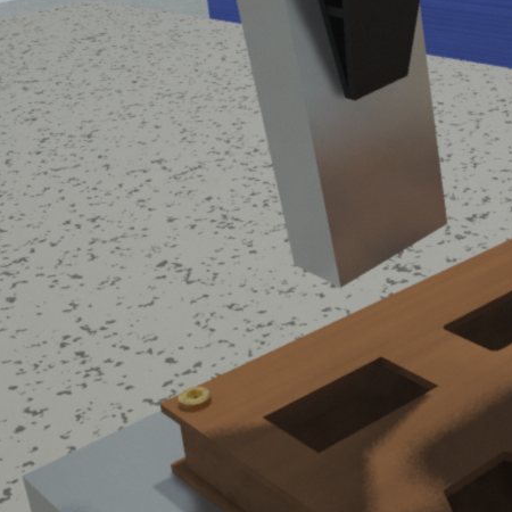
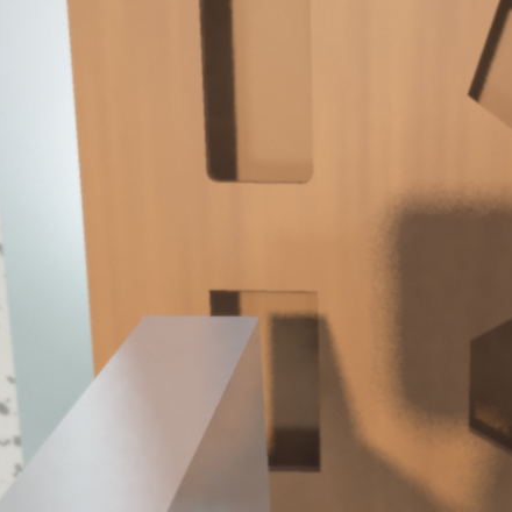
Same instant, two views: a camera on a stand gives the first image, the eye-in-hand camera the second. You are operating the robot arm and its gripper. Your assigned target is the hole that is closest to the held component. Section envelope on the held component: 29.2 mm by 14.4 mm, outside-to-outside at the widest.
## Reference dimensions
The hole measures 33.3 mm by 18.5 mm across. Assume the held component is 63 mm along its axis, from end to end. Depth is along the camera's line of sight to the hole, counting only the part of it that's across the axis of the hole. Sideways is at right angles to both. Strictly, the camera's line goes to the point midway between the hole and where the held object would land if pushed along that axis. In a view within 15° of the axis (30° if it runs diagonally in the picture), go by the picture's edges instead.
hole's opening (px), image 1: (352, 401)
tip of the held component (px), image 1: (372, 244)
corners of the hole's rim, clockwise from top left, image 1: (262, 417), (381, 356), (438, 385), (318, 453)
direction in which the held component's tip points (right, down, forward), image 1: [0.13, 0.85, 0.52]
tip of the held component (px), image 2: (210, 416)
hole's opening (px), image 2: (266, 383)
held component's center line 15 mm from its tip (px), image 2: (178, 485)
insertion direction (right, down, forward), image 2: [0.01, -0.20, 0.98]
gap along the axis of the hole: 33 mm
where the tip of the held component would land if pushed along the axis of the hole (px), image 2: (264, 336)
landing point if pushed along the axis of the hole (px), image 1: (381, 385)
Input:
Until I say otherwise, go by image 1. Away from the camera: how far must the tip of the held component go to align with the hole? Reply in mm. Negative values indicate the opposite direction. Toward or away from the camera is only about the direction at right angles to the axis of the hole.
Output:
-5
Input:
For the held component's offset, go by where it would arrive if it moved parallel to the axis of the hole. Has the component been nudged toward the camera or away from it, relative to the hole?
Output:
Away from it
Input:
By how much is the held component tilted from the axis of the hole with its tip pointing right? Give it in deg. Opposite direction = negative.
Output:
5
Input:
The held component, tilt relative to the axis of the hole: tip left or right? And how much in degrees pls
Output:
right, 5°
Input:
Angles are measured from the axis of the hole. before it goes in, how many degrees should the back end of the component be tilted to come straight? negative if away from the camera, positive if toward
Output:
-5°
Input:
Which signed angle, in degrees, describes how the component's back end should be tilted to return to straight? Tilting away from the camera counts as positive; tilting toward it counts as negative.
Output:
+5°
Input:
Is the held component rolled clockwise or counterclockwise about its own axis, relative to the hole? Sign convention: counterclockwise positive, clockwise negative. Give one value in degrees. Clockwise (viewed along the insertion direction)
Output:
0
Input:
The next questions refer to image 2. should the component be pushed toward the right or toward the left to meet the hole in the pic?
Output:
toward the right
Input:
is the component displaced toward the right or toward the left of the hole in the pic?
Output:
toward the left
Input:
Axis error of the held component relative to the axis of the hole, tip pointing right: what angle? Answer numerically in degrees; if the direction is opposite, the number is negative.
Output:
-5
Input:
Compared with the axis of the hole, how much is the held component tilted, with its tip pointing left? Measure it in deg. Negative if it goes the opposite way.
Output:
5
